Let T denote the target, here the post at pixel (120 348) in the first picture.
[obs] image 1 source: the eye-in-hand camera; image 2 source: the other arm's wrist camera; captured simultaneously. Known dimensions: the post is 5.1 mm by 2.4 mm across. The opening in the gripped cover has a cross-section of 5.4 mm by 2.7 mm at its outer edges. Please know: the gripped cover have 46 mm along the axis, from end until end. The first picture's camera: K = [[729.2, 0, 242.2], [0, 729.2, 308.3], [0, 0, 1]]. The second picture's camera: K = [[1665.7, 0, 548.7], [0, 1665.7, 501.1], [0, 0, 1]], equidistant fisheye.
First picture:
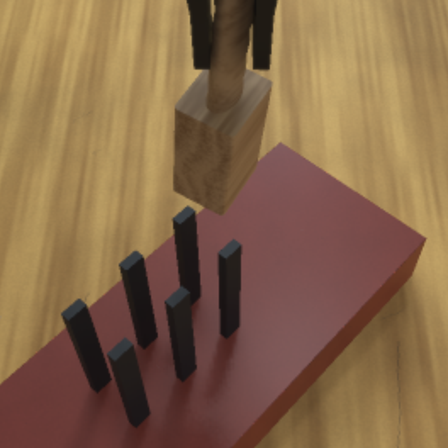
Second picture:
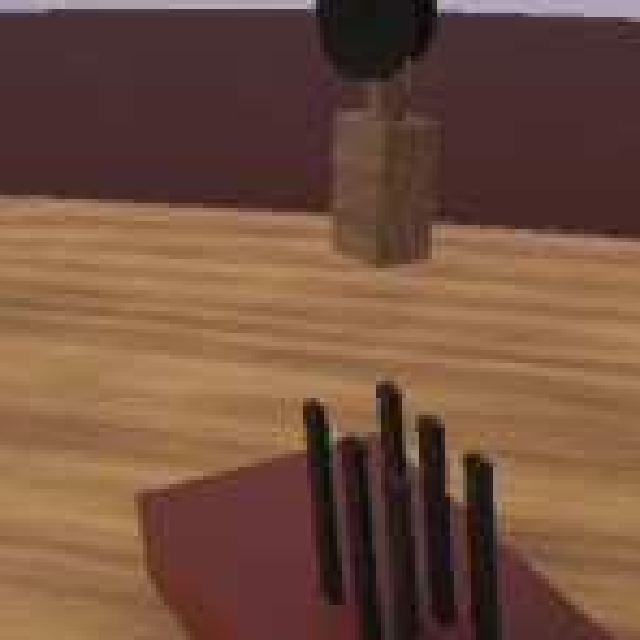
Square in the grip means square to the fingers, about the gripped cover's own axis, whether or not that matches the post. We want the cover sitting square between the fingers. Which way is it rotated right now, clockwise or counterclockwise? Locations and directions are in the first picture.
Right now it's rotated clockwise, by 29°.
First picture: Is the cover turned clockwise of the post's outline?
No.
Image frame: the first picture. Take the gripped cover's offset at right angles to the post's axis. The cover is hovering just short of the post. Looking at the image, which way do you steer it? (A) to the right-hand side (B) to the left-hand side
B
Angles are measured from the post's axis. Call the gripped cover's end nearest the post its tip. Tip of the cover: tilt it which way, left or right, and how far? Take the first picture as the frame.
4° to the right
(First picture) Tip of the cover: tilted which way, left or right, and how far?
4° to the left
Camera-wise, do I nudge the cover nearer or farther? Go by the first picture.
nearer
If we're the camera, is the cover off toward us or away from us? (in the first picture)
away from us
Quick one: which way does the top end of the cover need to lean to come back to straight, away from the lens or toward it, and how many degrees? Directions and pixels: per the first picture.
Away from the lens, 5°
